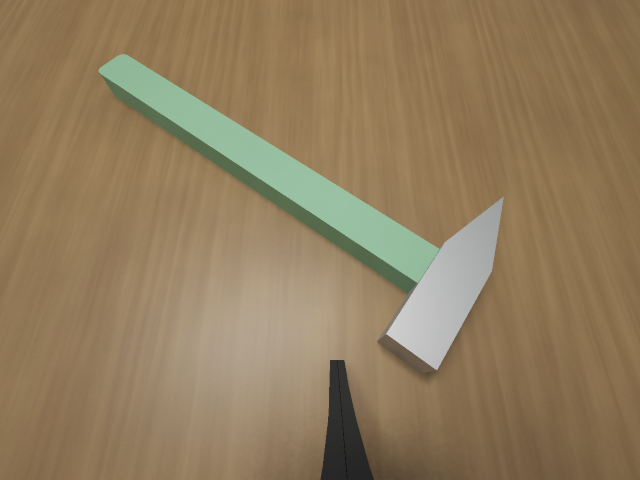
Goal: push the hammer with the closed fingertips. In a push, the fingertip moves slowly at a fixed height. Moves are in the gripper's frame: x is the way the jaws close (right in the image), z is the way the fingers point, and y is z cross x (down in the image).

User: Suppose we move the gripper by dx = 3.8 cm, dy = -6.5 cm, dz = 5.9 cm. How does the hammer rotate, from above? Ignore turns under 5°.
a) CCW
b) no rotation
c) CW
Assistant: c
